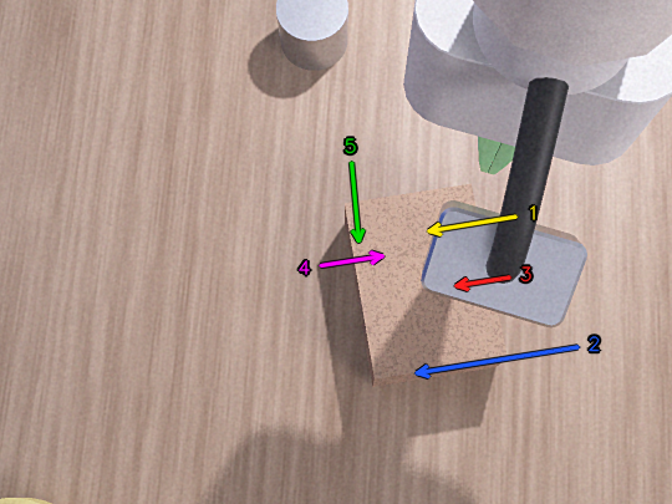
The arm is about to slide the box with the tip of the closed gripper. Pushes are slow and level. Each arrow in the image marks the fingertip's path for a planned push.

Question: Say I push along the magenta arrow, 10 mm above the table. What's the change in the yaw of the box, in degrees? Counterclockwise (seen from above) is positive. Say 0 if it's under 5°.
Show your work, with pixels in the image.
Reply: The push goes from (321, 265) to (381, 256).
In the image, it goes mostly right.
The center of mass is at (421, 286).
The push's line passes above the center of mass.
Pushing right, above the center of mass, turns it clockwise.
Answer: -17
